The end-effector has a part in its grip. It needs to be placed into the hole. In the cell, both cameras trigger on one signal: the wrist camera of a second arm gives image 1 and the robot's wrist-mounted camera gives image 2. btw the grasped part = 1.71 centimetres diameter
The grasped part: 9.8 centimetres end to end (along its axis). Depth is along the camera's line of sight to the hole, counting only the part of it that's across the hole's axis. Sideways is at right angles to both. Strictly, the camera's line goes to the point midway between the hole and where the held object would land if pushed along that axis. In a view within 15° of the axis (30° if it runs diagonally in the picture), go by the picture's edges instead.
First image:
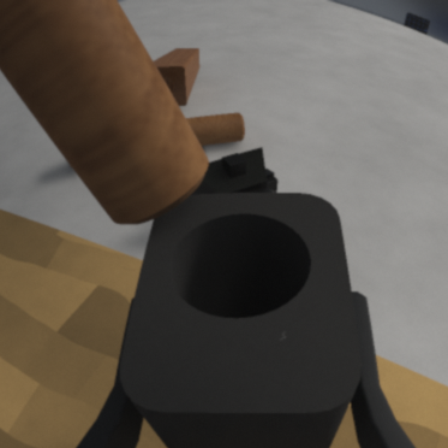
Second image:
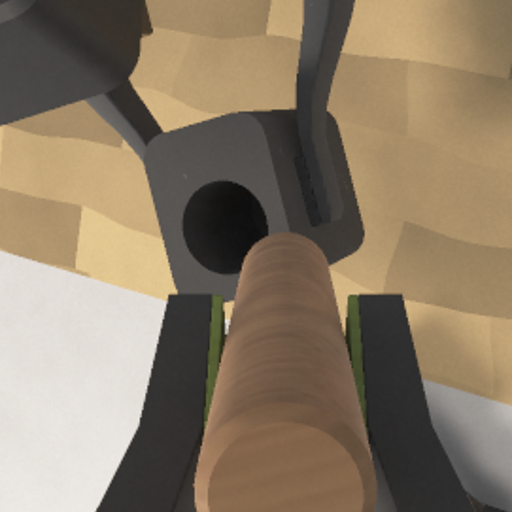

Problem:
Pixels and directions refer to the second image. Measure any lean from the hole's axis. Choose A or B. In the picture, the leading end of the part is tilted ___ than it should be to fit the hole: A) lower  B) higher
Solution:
B

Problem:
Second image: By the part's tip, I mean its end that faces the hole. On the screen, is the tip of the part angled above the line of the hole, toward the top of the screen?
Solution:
Yes

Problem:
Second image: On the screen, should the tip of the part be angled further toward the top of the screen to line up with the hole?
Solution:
No

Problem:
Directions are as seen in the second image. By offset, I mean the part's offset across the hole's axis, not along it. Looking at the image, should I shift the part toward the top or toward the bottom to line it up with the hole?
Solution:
Shift it toward the top of the image.

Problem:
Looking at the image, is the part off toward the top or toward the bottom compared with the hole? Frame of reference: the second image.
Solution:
It's off toward the bottom of the image.

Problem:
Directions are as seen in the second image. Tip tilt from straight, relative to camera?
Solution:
20° away from the camera.

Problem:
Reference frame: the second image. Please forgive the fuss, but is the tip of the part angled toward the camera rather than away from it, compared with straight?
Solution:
No

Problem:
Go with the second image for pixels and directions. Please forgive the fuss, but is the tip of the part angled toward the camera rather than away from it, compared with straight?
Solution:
No

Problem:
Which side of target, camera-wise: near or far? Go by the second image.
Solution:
Near.

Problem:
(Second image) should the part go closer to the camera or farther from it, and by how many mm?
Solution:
farther from the camera, 10.5 mm

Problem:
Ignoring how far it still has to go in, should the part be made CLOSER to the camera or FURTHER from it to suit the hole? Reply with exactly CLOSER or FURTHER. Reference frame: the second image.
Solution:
FURTHER
